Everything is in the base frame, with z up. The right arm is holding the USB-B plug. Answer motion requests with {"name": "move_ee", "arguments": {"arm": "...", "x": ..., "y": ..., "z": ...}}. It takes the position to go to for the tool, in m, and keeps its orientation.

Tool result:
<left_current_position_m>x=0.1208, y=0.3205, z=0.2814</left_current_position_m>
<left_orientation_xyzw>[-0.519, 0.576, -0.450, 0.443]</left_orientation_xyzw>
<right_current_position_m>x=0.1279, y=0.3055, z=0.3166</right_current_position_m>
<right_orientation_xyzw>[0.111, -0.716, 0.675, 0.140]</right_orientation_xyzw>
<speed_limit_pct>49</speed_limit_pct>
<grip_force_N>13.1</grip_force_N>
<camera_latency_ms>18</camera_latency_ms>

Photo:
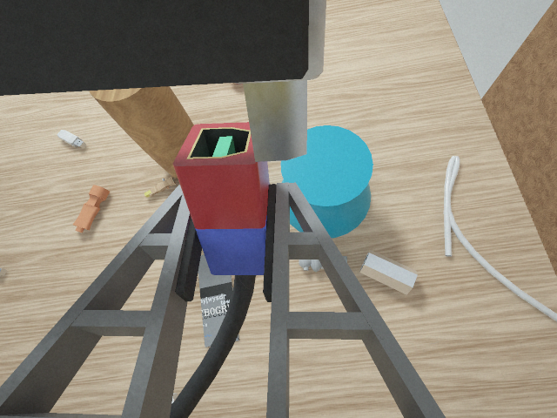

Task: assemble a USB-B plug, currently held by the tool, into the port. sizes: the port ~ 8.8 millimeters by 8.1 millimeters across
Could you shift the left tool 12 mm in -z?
{"name": "move_ee", "arguments": {"arm": "left", "x": 0.1208, "y": 0.3205, "z": 0.2694}}
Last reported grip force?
13.1 N
